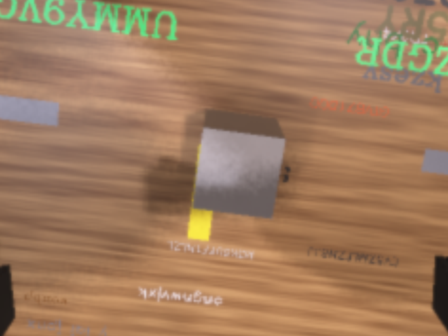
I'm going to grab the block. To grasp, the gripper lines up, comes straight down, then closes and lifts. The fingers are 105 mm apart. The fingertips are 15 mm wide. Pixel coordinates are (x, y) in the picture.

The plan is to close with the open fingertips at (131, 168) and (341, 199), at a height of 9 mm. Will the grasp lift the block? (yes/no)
yes
